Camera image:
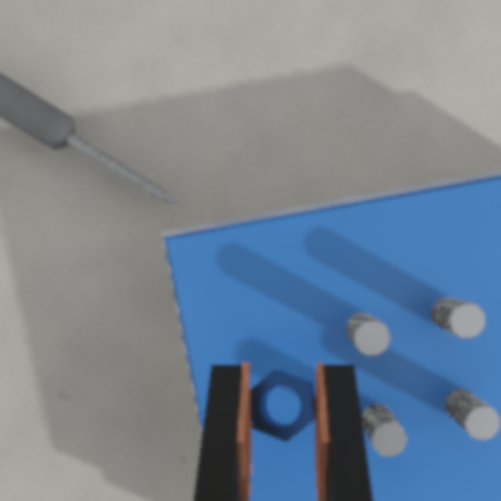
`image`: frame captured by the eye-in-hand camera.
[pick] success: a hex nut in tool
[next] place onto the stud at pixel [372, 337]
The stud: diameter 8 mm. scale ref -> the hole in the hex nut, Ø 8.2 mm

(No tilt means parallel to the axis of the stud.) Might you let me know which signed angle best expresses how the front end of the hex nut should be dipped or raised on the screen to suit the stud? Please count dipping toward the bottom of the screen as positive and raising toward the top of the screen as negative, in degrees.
-7°
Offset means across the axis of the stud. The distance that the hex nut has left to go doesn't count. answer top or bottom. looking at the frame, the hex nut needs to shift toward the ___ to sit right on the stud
top
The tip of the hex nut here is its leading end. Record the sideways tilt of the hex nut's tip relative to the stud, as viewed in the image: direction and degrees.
Right, 10°
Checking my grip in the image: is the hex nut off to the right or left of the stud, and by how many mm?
Left, 18.8 mm
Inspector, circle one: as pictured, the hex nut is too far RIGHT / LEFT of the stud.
Left
